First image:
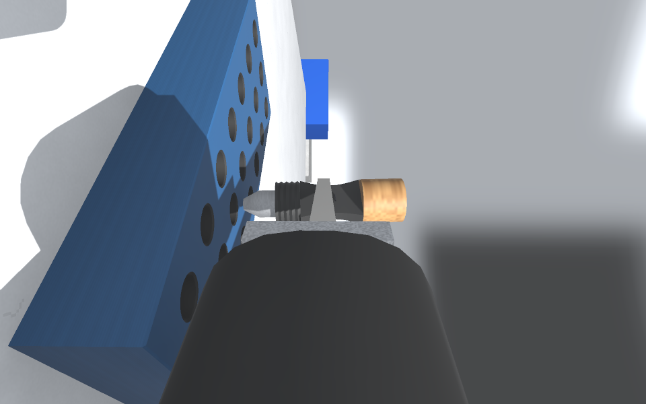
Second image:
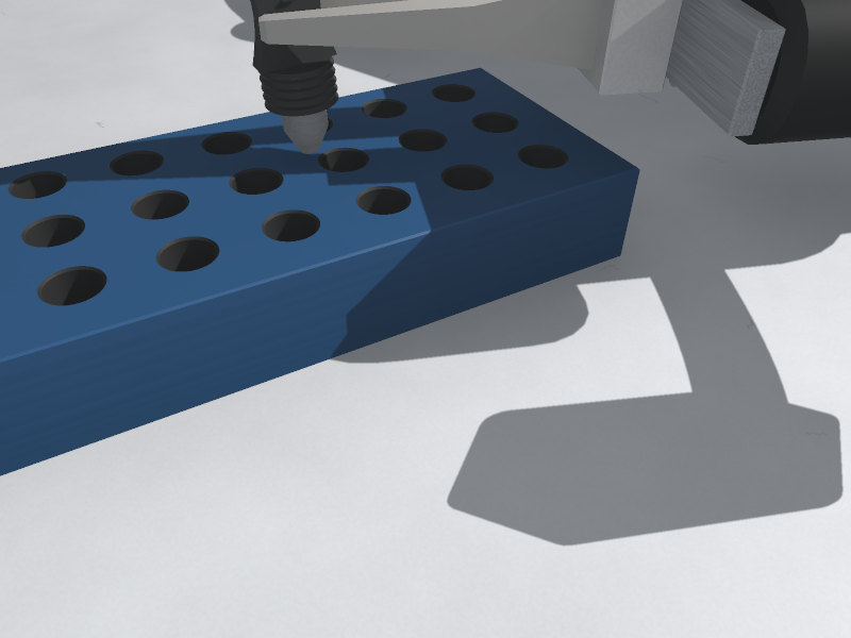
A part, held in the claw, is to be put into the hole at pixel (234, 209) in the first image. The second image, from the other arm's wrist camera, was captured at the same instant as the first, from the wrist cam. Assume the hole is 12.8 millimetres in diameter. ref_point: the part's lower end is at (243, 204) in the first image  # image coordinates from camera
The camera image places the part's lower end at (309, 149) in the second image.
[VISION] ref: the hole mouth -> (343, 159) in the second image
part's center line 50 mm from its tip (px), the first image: (357, 201)
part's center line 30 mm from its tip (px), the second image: (291, 39)
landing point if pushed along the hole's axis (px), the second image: (310, 156)
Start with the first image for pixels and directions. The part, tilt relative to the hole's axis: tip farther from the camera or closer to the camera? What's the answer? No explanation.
closer
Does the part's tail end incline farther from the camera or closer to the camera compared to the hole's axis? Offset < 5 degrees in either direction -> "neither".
neither
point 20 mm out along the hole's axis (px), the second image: (339, 88)
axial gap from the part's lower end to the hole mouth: 2.1 mm
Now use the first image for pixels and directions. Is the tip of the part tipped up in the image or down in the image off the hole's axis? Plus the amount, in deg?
down, 1.9 degrees
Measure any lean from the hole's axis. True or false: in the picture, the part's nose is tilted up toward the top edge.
False
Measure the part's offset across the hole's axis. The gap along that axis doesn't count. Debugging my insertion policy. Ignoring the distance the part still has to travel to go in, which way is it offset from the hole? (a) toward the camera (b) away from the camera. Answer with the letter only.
b
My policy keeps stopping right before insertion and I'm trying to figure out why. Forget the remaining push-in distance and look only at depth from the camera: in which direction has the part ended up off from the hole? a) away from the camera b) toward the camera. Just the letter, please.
a
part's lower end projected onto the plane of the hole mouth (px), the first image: (239, 204)
